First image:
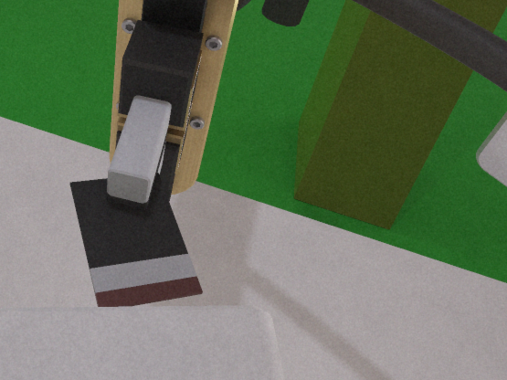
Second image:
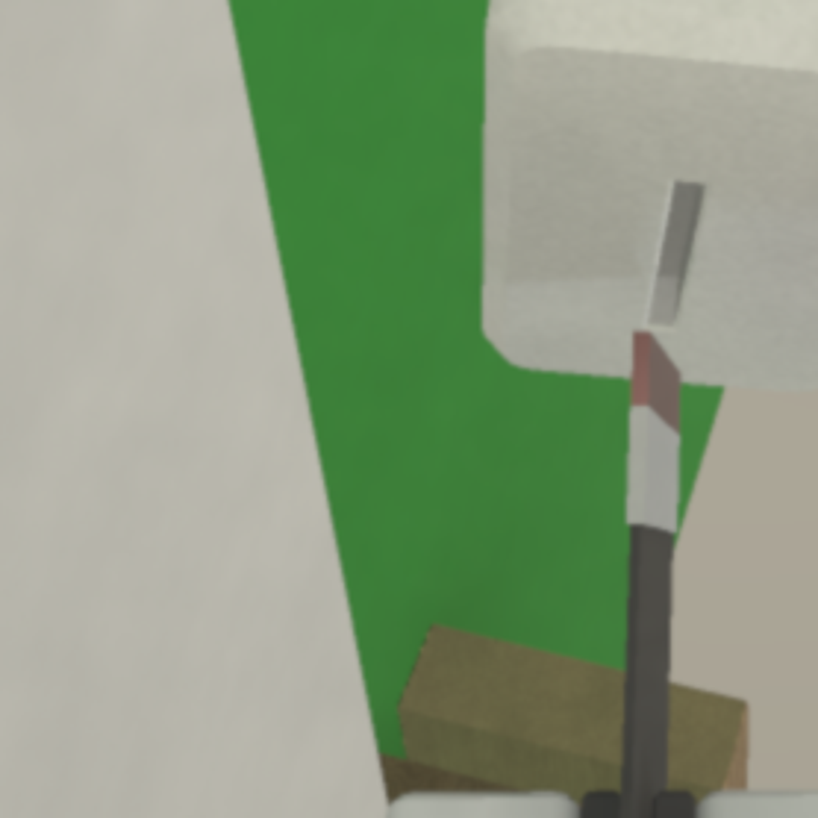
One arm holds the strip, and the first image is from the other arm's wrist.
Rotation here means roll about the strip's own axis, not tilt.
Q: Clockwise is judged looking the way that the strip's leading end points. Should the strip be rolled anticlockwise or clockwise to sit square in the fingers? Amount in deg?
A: 5.2 deg clockwise

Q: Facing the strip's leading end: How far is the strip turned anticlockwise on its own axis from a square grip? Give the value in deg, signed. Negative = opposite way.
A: -5.2

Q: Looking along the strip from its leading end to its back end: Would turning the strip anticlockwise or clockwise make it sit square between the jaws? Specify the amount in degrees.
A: 5.2 deg anticlockwise

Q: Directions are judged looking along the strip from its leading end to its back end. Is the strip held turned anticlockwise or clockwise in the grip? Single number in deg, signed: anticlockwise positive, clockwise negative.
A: -5.2
